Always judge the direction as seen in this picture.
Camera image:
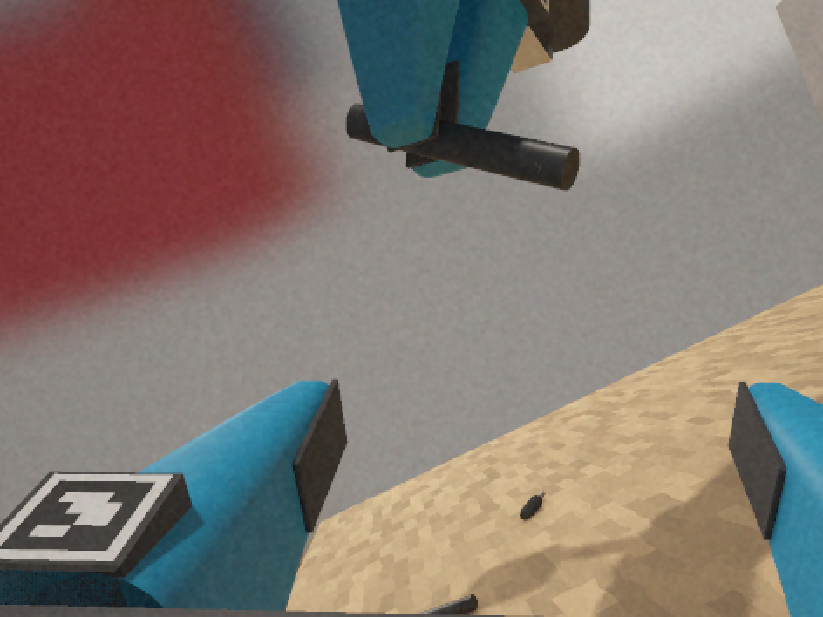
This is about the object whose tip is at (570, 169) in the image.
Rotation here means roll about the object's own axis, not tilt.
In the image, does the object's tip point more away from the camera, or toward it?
toward

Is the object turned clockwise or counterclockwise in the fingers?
counterclockwise
